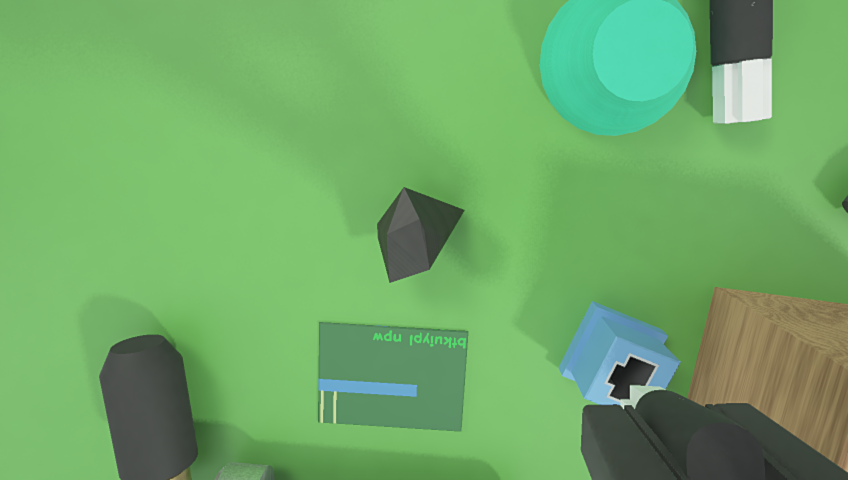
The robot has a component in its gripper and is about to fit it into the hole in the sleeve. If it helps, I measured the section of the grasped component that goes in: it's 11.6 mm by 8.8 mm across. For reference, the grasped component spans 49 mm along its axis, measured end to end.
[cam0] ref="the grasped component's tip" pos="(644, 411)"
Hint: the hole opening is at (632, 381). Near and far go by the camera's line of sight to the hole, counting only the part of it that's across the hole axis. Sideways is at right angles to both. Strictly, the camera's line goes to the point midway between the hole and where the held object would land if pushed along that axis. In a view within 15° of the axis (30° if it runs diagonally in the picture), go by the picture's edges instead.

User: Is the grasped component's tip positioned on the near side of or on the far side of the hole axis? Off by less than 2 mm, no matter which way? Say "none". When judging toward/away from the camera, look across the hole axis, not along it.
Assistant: near side
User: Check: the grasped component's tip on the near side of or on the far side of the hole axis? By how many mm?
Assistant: near side, 3 mm
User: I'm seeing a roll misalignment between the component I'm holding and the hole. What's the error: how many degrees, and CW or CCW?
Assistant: 23° CCW
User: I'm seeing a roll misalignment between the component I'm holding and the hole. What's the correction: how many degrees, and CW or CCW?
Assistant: 23° CW
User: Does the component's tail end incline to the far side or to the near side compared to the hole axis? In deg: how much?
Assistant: near side, 19°
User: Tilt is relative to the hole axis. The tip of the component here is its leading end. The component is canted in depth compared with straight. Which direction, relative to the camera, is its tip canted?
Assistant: Away from the camera
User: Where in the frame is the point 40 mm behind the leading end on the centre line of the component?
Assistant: (704, 454)
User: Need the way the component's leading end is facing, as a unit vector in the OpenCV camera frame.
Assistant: [0.14, 0.12, 0.98]
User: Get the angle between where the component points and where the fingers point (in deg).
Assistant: 19°
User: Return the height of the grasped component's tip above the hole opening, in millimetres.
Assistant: 18 mm
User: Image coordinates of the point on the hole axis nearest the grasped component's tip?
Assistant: (657, 416)
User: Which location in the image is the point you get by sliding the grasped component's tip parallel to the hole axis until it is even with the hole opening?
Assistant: (621, 376)
